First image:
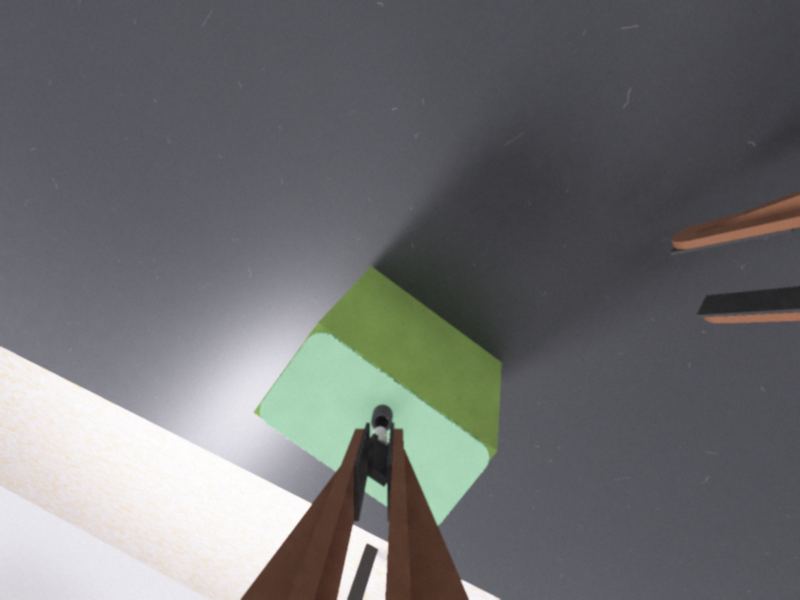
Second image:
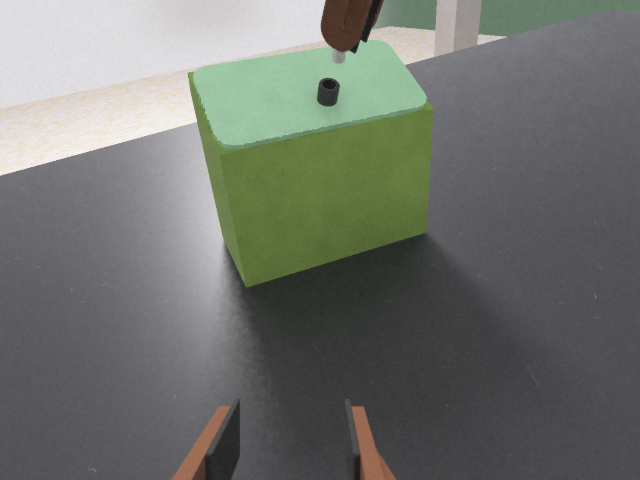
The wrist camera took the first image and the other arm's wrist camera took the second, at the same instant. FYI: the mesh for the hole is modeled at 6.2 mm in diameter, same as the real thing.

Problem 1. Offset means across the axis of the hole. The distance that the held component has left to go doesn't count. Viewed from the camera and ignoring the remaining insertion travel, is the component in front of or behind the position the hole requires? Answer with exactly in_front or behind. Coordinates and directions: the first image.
in_front
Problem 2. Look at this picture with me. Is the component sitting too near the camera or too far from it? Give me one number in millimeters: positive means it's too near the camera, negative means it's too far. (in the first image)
+2.2 mm
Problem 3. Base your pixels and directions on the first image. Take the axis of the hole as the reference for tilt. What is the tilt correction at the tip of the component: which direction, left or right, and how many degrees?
Right, 3°
